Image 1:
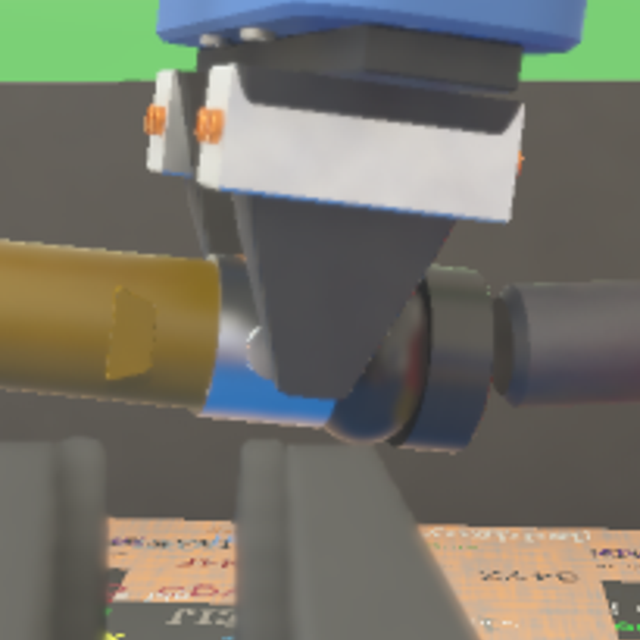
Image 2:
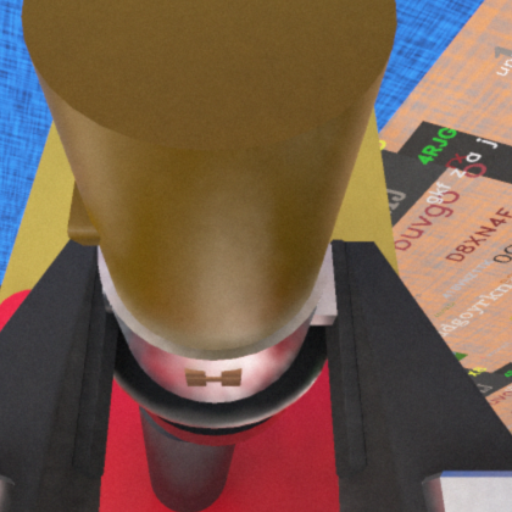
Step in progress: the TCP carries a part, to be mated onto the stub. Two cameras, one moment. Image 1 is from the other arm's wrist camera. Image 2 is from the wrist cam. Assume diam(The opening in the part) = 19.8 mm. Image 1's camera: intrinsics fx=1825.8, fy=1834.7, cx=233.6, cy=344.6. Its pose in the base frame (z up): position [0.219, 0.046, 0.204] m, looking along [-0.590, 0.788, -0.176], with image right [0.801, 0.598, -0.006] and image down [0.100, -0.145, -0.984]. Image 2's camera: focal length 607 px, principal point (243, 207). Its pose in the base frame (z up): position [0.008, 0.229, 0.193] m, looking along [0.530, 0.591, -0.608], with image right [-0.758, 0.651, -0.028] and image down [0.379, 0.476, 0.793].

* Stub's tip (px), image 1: (499, 346)
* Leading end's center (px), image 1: (463, 361)
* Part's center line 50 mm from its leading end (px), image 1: (157, 330)
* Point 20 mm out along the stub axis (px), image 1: (376, 349)
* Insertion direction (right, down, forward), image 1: [0.99, -0.03, 0.13]
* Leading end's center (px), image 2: (216, 354)
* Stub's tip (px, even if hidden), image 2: (193, 381)
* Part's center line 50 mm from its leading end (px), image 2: (214, 213)
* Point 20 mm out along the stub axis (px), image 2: (195, 330)
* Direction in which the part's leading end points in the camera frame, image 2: [-0.03, 0.49, 0.87]
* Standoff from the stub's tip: 4.9 mm
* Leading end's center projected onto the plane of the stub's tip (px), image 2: (215, 366)
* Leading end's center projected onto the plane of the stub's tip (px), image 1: (493, 360)

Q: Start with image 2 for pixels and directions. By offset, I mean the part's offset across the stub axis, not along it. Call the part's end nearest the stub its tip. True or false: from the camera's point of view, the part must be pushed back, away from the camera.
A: False

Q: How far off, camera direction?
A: 3.0 mm too far from the camera.

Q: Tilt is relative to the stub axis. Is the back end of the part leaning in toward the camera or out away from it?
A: toward

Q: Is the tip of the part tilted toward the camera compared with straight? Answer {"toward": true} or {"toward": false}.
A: {"toward": false}

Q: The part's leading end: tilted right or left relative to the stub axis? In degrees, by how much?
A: Right, 2°

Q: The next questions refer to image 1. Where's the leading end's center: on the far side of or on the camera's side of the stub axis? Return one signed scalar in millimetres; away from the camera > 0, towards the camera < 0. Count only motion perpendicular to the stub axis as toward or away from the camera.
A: +4.2
